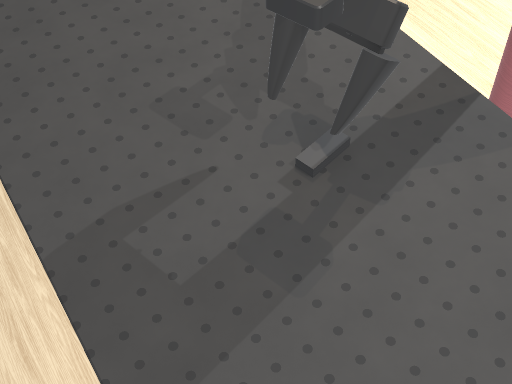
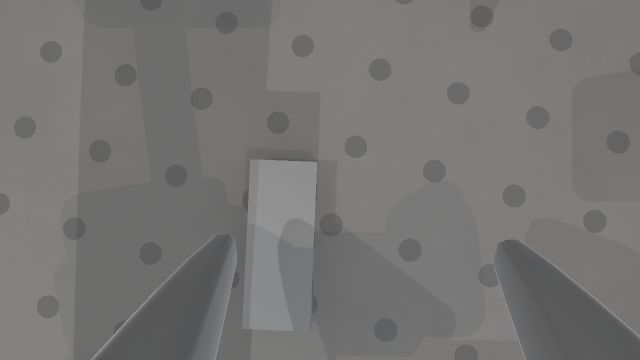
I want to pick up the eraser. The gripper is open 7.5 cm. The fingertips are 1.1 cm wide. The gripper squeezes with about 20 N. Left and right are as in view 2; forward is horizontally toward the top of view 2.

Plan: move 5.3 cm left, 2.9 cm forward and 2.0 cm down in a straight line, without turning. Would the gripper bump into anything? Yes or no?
No
